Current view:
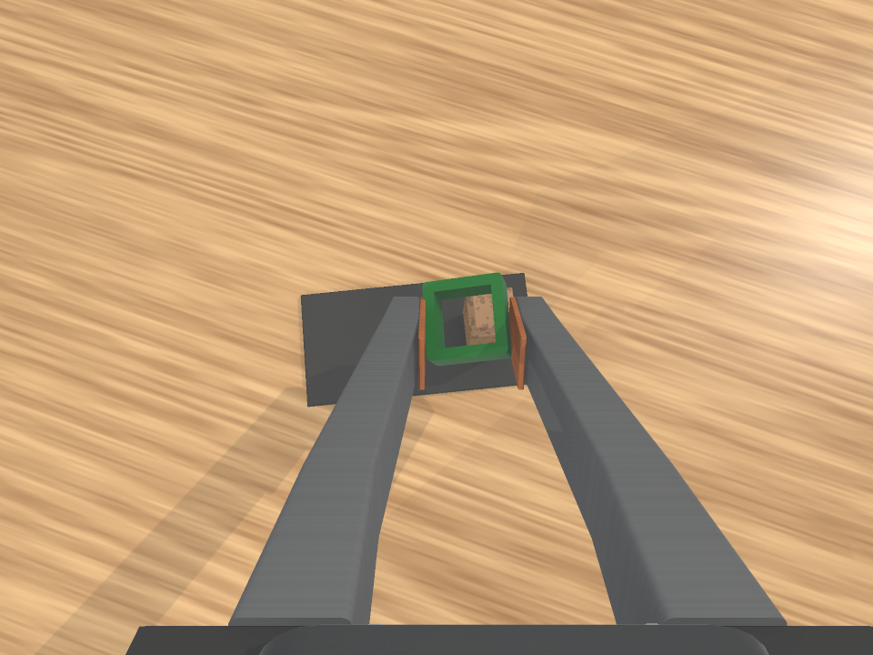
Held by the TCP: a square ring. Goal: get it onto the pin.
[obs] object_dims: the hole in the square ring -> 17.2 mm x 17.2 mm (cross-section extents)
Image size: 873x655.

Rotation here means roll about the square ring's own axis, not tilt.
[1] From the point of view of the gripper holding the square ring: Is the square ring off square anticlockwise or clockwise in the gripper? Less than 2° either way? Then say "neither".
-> anticlockwise

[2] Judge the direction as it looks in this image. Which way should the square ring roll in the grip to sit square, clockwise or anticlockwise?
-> clockwise
